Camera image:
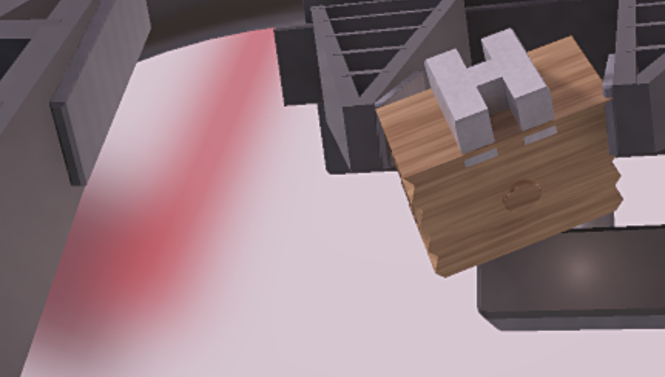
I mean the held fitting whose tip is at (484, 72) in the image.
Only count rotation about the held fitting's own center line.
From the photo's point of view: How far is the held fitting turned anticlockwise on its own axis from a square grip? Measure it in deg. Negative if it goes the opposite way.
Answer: 24
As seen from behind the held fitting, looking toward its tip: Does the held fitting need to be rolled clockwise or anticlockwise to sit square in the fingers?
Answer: anticlockwise
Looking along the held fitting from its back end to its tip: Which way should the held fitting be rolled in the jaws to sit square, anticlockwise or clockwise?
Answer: anticlockwise
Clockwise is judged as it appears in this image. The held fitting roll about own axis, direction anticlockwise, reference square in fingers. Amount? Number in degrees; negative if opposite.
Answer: 24
